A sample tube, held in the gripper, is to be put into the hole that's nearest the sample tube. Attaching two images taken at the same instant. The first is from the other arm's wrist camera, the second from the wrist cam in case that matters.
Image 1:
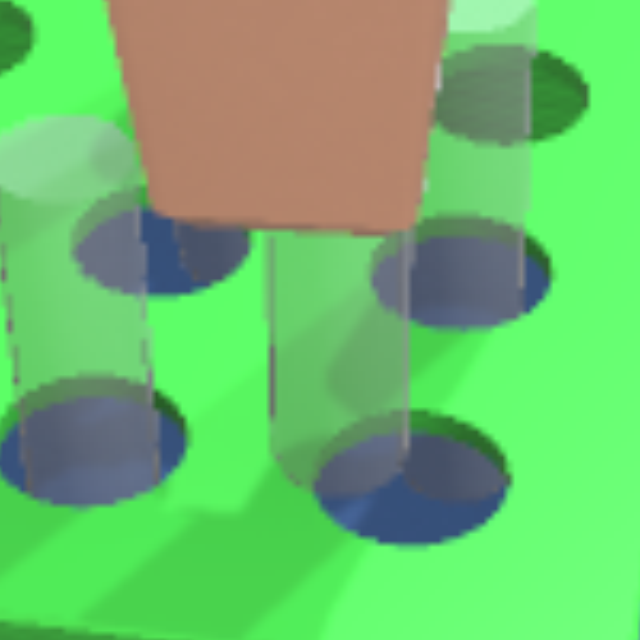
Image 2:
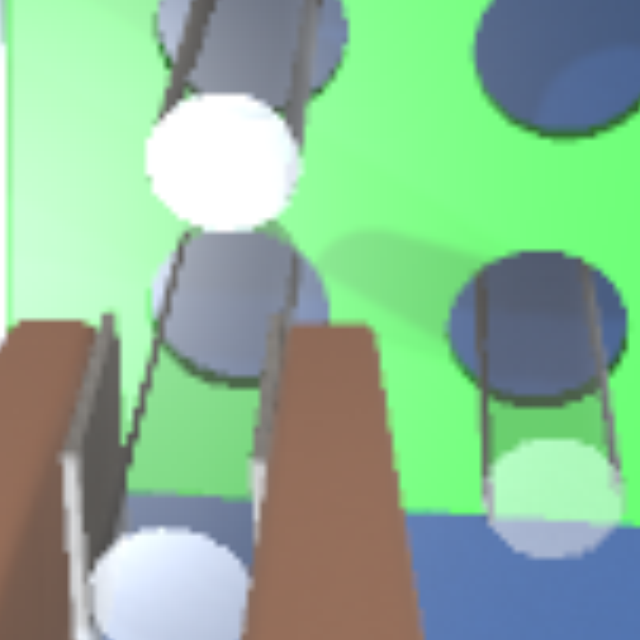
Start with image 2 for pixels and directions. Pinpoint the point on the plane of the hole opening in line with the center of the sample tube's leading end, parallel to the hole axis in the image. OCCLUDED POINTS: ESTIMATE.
(240, 252)
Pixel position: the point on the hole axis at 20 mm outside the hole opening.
(214, 456)
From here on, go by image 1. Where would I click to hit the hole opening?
(411, 476)
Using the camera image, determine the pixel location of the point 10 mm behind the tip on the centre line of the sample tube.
(338, 334)
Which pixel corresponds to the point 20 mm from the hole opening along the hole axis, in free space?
(412, 225)
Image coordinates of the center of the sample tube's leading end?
(340, 454)
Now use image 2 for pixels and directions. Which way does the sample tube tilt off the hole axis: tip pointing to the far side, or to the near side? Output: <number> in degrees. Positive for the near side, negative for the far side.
0
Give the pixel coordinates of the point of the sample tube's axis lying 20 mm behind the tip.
(209, 404)
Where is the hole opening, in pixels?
(239, 310)
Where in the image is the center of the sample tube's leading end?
(239, 260)
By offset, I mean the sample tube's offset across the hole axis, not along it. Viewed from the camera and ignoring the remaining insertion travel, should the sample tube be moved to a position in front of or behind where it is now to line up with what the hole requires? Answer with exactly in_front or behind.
behind
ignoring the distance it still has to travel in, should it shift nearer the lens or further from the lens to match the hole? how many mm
further from the lens, 4.5 mm
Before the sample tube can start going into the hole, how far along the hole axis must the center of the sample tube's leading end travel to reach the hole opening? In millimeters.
1.3 mm
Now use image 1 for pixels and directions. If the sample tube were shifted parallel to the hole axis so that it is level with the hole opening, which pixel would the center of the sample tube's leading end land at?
(340, 469)
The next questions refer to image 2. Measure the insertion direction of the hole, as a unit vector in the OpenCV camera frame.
[0.03, -0.43, 0.90]
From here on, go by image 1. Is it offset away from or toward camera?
Away
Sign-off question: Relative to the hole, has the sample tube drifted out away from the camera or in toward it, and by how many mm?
Out away from the camera, 0.7 mm
